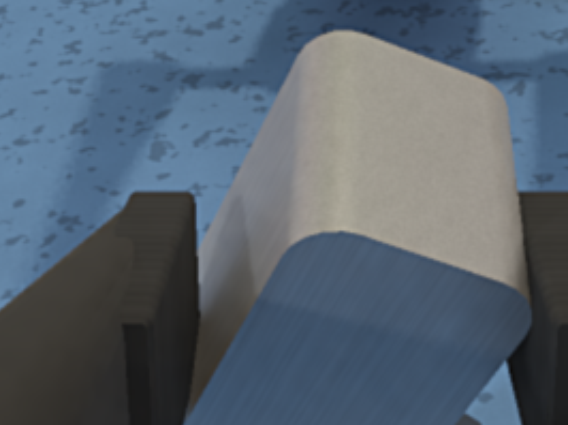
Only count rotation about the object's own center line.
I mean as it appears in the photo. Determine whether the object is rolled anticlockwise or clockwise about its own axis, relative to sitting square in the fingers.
clockwise

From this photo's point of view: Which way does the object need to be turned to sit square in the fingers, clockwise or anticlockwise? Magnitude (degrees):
anticlockwise, 24°
